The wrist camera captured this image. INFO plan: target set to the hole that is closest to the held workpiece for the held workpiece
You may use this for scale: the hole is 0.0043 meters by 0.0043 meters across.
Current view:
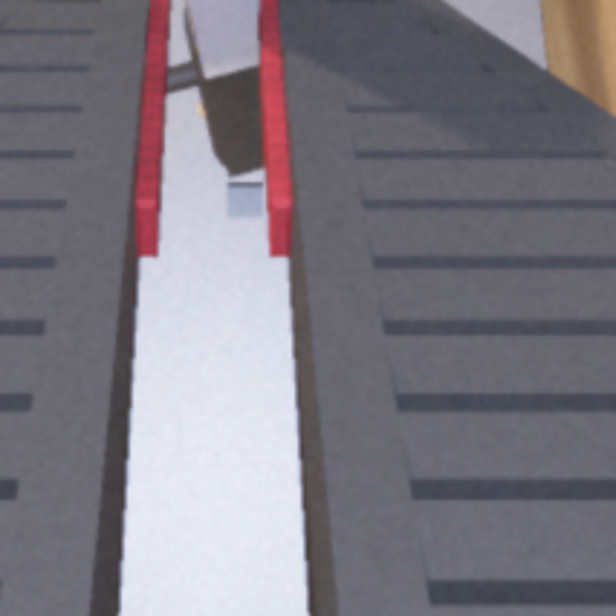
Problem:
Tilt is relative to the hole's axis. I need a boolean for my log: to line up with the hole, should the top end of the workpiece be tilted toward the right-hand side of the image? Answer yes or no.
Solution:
yes
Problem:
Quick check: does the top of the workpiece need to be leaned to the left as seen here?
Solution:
No.
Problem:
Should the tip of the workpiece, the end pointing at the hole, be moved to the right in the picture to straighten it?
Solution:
No
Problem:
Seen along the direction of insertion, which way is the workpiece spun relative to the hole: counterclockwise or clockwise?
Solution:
It's spun counterclockwise.
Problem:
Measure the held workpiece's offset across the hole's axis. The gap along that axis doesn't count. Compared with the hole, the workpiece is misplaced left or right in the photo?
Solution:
Left
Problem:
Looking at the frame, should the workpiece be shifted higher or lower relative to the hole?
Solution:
Higher
